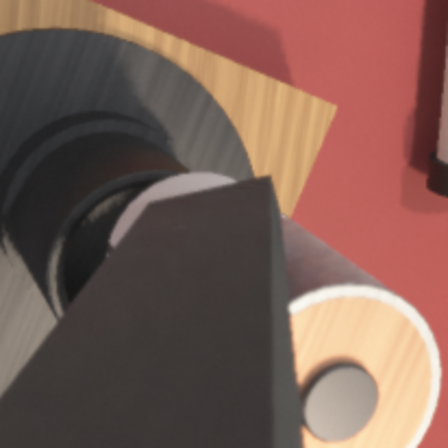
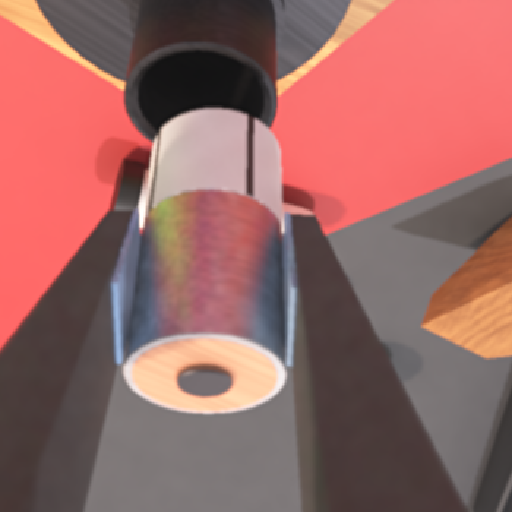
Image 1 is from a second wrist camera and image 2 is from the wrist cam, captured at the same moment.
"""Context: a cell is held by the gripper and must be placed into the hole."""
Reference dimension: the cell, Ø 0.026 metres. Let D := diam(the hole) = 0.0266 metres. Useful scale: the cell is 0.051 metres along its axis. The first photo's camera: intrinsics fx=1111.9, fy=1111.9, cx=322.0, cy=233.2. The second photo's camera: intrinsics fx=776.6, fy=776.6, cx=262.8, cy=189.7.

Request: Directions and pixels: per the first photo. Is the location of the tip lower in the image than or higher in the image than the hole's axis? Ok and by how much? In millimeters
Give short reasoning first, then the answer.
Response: Tip at [193, 258], hole at [152, 271]
Gap along the axis ≈ 9.6 mm
Pushed straight in, it lands at [173, 239]
Its miss has a component of 29.3 px up in the image
Scale that way ≈ 6.15 px/mm
Offset = 29.3 / 6.15 = 4.8 mm
Final answer: 4.8 mm higher
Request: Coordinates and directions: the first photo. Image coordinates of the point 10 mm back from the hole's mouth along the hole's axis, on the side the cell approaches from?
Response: [171, 293]
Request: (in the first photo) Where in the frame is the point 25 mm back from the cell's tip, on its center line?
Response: [253, 318]
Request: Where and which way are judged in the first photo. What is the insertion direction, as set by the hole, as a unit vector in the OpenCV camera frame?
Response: [-0.41, -0.28, 0.87]
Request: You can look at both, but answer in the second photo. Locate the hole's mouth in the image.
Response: [200, 105]
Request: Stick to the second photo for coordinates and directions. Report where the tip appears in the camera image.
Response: [217, 155]
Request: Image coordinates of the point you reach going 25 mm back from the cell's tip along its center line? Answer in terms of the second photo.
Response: [211, 253]
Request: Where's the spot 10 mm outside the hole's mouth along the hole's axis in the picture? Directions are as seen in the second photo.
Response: [198, 139]
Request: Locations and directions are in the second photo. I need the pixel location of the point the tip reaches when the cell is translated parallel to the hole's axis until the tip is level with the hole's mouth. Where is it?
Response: [218, 122]
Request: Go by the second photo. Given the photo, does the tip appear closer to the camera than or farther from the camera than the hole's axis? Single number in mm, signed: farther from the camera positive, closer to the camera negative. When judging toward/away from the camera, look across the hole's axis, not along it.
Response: 4.5
